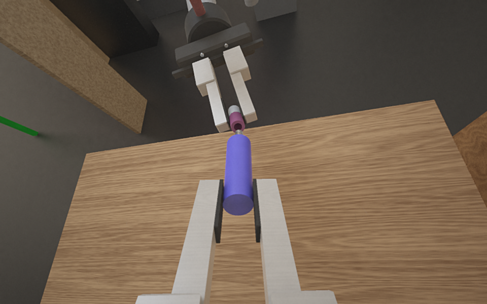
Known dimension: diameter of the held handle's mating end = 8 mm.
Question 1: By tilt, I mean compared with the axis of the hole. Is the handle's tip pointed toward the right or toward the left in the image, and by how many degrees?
Toward the right, 6°

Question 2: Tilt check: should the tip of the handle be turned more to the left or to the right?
left

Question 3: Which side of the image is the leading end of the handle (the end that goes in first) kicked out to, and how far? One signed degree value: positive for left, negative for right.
-6°

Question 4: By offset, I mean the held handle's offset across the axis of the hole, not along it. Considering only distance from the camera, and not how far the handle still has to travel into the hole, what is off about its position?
It is too far from the camera

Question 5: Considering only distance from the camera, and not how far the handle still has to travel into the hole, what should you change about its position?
Move it closer to the camera
